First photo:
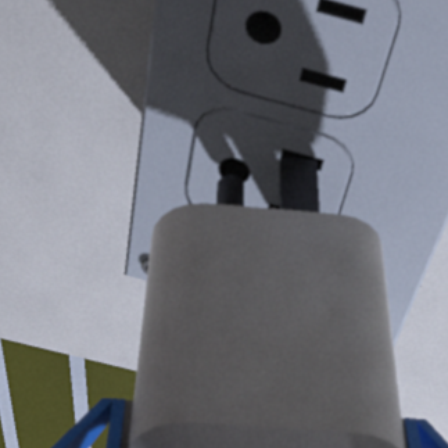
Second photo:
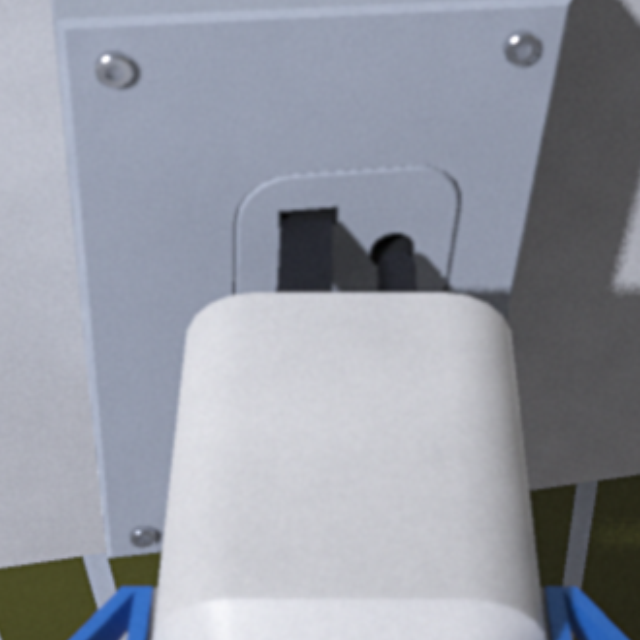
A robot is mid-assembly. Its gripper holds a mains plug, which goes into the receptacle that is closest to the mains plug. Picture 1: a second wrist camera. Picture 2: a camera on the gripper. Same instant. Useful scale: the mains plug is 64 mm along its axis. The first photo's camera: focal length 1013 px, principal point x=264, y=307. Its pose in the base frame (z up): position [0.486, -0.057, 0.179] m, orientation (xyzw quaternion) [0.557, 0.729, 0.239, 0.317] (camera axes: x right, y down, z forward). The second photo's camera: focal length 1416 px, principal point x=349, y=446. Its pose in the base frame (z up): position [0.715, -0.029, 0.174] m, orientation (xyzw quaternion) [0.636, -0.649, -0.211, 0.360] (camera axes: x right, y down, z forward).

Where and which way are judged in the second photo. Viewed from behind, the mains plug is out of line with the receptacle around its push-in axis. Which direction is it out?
Counterclockwise
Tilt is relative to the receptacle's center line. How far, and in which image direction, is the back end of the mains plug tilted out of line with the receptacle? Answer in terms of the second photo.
11° to the left
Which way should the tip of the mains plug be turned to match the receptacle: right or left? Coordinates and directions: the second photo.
Left
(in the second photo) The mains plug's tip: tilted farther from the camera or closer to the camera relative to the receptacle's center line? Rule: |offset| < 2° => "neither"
farther
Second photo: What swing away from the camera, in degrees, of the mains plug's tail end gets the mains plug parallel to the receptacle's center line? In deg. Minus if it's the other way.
3
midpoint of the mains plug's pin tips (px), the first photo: x=264, y=186
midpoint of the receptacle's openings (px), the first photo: x=266, y=179
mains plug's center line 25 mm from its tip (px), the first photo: x=264, y=290
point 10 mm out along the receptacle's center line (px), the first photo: x=254, y=216
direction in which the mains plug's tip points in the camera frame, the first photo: [0.00, -0.74, 0.67]
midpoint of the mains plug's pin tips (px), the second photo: x=349, y=263
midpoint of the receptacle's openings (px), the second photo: x=346, y=254
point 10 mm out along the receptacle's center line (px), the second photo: x=362, y=308
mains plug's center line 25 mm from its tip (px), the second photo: x=349, y=408
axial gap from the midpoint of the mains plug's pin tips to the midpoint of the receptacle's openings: 2 mm
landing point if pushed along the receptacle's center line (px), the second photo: x=346, y=254
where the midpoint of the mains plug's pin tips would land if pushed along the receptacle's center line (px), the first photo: x=266, y=180
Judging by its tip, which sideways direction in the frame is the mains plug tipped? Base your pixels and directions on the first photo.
Left
